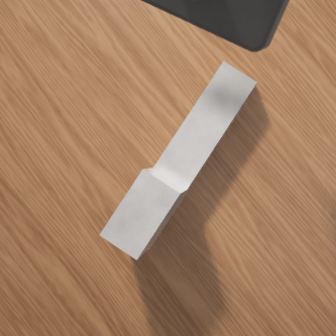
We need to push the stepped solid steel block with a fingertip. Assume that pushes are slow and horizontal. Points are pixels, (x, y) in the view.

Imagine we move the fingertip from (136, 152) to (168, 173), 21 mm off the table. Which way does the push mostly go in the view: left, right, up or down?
right

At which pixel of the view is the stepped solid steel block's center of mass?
(172, 174)

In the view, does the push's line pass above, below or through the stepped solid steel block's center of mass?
Through it

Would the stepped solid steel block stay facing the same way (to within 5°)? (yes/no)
yes
